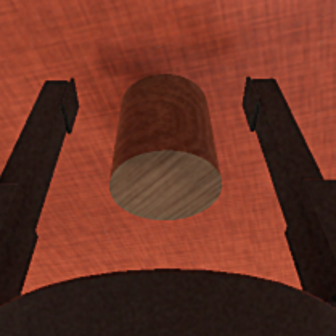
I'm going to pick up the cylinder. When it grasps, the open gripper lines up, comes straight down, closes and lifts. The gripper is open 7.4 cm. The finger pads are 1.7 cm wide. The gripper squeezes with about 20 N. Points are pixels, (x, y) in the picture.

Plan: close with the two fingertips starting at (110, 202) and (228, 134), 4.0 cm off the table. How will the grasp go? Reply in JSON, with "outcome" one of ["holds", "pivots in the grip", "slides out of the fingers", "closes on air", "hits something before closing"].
{"outcome": "holds"}
